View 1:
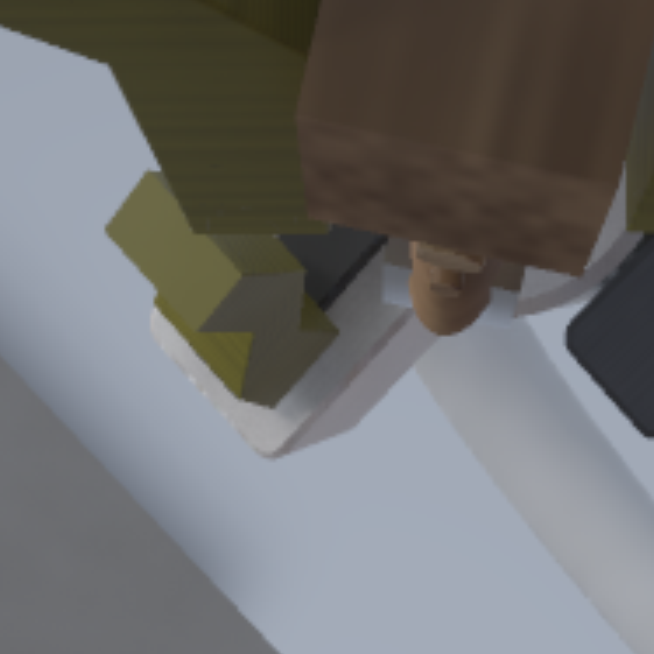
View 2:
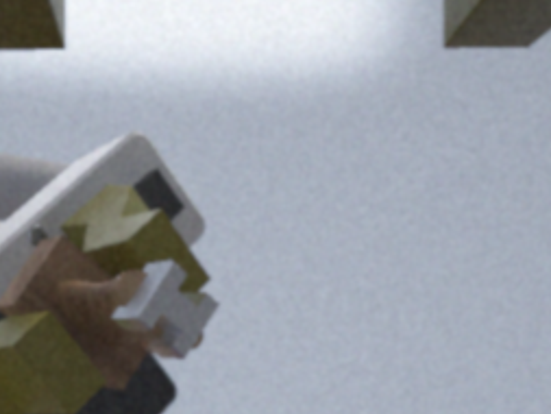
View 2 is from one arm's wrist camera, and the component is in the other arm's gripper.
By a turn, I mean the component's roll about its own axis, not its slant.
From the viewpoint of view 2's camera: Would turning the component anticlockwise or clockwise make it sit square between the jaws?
clockwise
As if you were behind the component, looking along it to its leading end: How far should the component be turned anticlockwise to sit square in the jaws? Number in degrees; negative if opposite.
13.0
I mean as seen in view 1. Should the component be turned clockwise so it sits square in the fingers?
no
